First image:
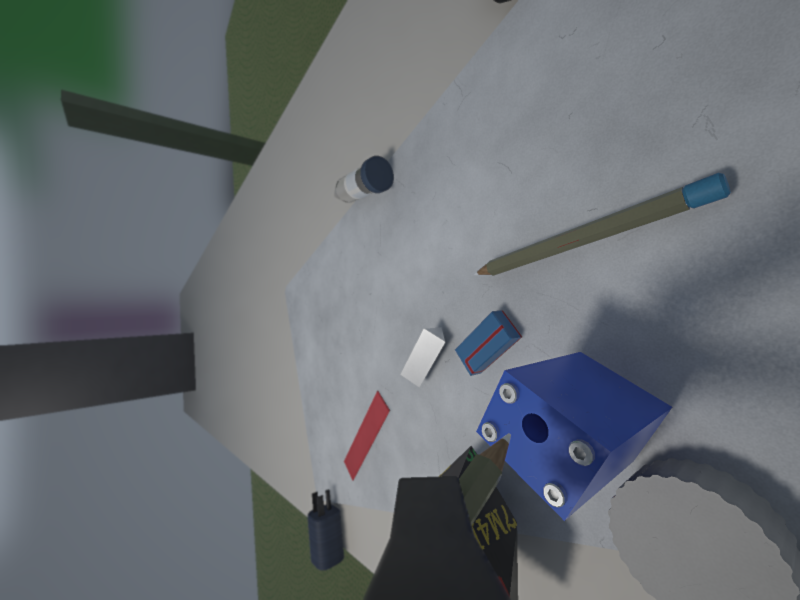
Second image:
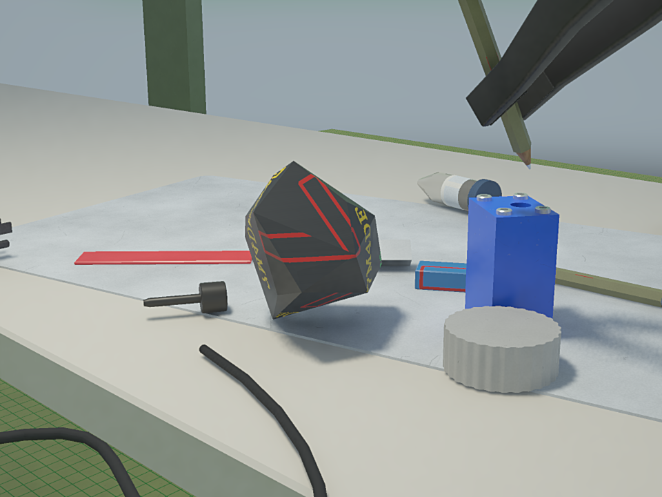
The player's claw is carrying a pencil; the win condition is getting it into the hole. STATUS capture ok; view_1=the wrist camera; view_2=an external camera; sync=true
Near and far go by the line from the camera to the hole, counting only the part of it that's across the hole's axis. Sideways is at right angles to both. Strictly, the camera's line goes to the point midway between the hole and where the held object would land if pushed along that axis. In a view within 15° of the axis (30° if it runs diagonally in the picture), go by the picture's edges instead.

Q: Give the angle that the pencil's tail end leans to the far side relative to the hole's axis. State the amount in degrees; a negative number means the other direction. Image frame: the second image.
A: -24.3
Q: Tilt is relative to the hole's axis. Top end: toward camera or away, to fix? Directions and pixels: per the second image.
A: away
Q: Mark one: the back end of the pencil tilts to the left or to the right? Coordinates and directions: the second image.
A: left
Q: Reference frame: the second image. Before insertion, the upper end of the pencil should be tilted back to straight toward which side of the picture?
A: Right
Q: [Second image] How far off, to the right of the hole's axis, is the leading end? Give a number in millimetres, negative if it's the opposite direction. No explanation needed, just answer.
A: +3
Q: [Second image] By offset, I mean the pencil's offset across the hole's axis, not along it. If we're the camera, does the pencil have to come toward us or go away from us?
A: toward us
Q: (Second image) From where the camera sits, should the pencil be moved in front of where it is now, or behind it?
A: in front
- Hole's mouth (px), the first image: [534, 428]
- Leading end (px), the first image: [509, 434]
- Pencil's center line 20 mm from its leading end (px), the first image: [472, 491]
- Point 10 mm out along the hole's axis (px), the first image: [517, 436]
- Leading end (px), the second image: [530, 168]
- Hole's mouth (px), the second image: [520, 204]
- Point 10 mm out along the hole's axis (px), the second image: [521, 183]
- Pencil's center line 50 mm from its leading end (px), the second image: [496, 74]
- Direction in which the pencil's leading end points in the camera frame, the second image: [0.40, 0.74, 0.54]
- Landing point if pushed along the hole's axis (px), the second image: [528, 204]
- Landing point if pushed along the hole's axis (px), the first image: [540, 420]
